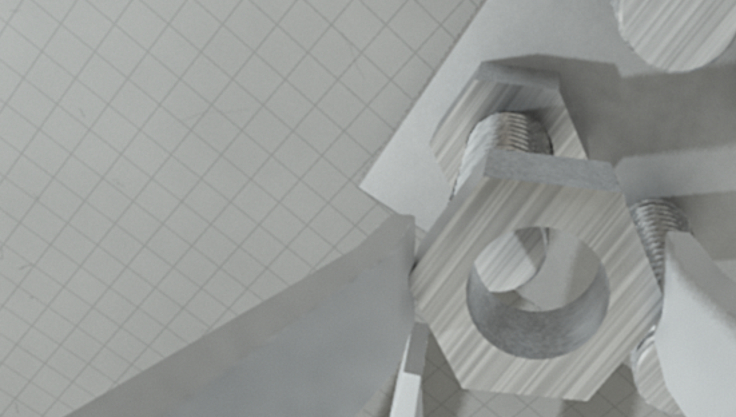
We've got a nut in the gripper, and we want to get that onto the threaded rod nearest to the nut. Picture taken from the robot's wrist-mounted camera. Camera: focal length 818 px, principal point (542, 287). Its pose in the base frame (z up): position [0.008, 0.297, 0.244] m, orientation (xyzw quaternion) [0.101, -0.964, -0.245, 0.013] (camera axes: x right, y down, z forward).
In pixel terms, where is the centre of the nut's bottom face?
(537, 253)
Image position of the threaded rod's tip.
(492, 246)
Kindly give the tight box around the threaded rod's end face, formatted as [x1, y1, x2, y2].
[441, 198, 544, 291]
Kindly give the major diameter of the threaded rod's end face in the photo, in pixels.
103
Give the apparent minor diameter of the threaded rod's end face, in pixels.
92
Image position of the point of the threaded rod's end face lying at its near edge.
(498, 199)
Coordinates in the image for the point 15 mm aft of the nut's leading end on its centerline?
(537, 283)
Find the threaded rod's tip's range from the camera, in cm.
17.3 cm
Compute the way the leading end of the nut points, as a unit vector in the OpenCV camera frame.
[-0.01, -0.38, 0.92]
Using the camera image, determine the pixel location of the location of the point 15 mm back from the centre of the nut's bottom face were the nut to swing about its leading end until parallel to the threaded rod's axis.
(534, 291)
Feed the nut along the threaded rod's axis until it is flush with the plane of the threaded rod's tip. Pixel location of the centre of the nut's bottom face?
(539, 220)
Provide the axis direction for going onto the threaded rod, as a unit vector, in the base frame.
[0.00, 0.00, -1.00]
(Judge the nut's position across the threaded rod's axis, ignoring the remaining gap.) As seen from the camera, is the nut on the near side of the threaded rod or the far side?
near
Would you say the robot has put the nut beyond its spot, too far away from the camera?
No
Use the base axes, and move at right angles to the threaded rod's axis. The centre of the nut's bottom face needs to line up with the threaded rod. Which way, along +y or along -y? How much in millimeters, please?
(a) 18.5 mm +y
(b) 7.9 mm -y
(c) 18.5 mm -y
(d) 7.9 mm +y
d
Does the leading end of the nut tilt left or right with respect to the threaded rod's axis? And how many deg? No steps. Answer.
1 deg left
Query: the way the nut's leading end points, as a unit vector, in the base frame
[0.01, 0.11, -0.99]
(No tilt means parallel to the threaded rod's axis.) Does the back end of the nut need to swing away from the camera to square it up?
Yes
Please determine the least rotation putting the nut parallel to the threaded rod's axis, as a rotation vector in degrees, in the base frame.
[-6, 1, 0]
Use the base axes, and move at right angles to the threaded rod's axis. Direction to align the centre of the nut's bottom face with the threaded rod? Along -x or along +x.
+x
